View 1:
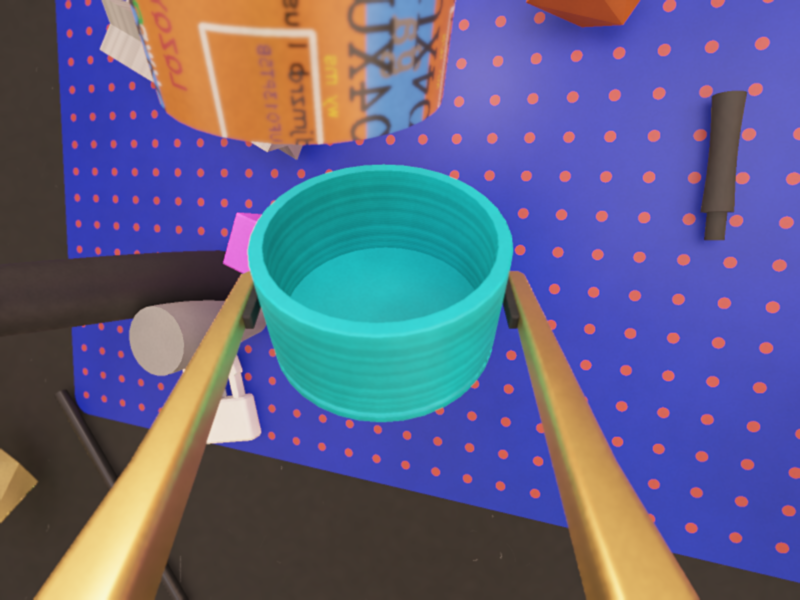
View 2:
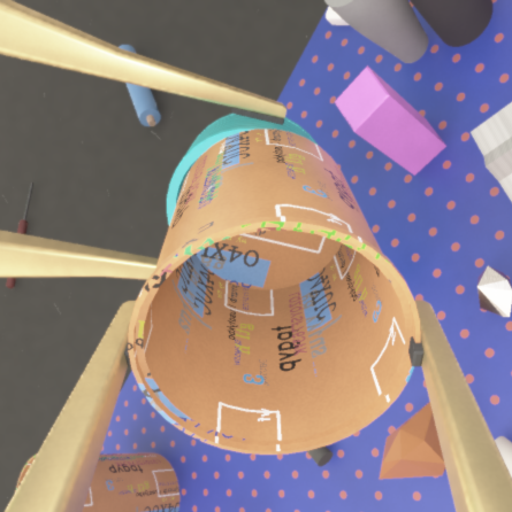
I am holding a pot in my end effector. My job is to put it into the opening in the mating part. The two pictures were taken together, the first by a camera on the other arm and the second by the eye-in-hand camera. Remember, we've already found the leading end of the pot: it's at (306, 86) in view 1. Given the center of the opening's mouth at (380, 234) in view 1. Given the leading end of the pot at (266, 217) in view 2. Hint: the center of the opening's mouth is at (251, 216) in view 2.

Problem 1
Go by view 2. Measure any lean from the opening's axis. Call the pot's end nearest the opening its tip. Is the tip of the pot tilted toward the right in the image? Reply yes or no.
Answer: no
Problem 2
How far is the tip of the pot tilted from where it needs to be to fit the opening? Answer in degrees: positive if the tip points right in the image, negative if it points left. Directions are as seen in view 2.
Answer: -5°
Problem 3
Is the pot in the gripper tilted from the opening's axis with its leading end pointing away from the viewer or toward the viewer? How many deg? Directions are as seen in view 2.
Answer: toward, 3°
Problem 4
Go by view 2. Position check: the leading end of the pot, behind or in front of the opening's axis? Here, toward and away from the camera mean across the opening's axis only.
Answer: in front
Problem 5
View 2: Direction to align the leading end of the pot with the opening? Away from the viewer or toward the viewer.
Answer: away
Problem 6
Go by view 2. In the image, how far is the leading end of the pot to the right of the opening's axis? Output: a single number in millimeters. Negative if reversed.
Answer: +4.8
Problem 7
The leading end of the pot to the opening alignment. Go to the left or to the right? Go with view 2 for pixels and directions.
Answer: left
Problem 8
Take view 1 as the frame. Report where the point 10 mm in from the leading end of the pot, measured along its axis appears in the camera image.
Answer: (301, 25)
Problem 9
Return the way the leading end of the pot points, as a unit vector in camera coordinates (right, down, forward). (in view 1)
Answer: [-0.04, 0.75, 0.66]
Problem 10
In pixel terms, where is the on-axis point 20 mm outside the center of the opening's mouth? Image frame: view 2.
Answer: (246, 239)
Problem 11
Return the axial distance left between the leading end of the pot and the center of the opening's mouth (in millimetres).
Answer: 31.0 mm
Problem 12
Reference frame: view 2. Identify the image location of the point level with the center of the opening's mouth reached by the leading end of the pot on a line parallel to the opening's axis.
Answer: (271, 184)
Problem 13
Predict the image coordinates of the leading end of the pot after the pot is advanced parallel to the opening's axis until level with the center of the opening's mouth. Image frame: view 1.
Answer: (325, 222)
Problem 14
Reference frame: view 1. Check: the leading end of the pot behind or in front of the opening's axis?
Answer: behind
